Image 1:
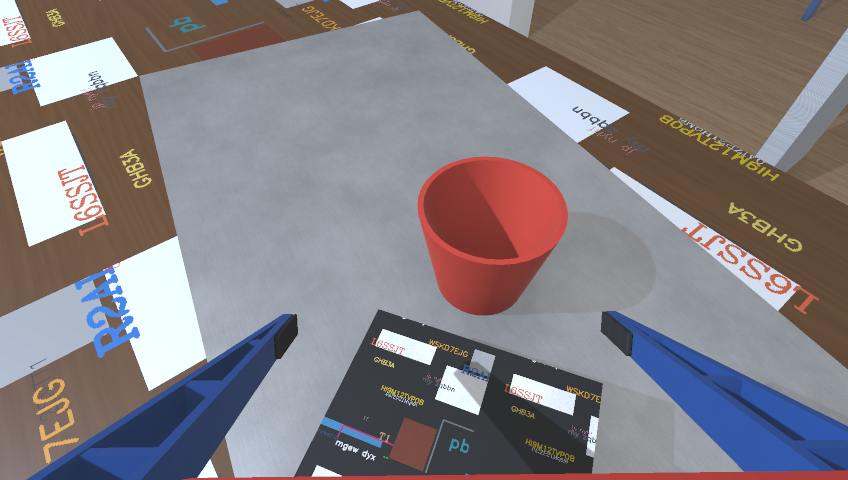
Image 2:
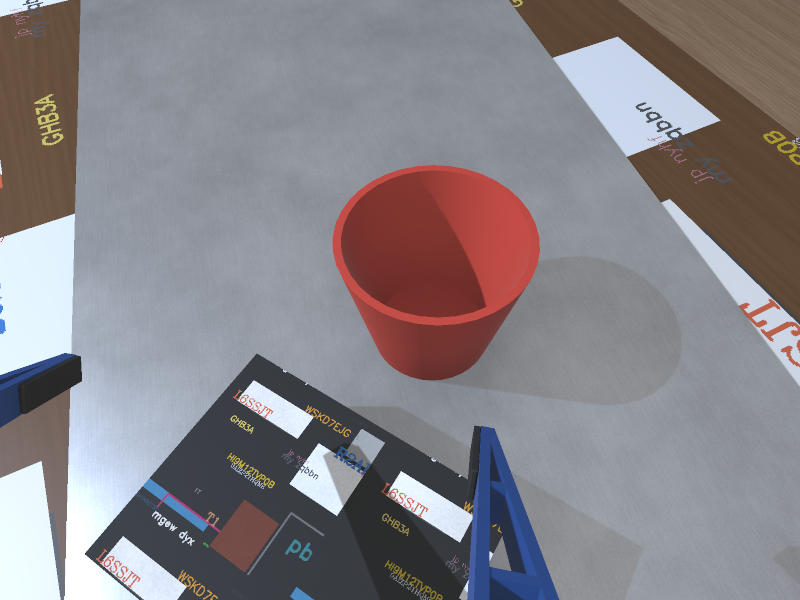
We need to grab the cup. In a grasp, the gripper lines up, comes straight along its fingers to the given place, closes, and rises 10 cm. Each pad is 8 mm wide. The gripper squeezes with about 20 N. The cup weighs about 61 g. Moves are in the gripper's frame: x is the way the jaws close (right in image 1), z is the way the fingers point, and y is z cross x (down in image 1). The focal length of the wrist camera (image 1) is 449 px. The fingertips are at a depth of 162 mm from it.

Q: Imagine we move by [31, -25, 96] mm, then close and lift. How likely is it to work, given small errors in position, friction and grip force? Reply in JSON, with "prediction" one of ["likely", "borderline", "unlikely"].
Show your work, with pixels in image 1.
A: Open fingertips: [396, 220] and [591, 218]
Their height above the table: 72 mm
Way in: clear.
The fingers overlap it by 6 mm from their tips.
Width at the pads: 81 mm
Once gripped, the pads press on it about 15° from head-on.
Weight: about 61 g
Center of mass: [484, 248]
The pads can hold that.
Answer: {"prediction": "likely"}

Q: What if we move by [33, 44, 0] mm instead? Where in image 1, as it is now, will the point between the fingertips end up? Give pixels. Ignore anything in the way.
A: [536, 431]

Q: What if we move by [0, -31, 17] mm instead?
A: [447, 230]
